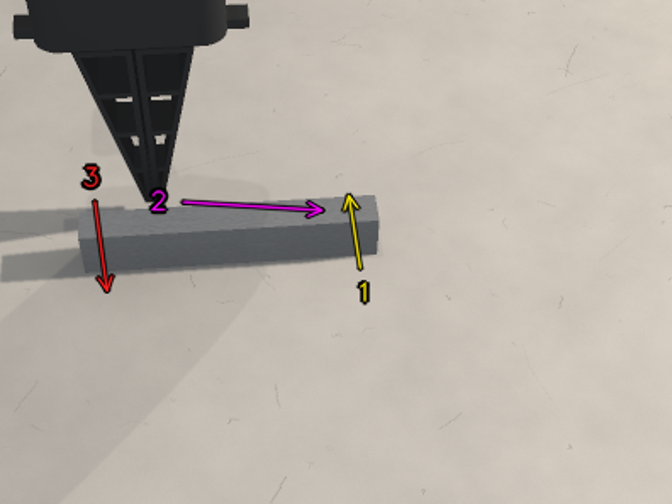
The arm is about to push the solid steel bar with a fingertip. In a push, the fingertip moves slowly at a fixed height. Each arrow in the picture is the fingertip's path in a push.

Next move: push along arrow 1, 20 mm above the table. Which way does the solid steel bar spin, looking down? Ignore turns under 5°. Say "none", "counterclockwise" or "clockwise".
counterclockwise
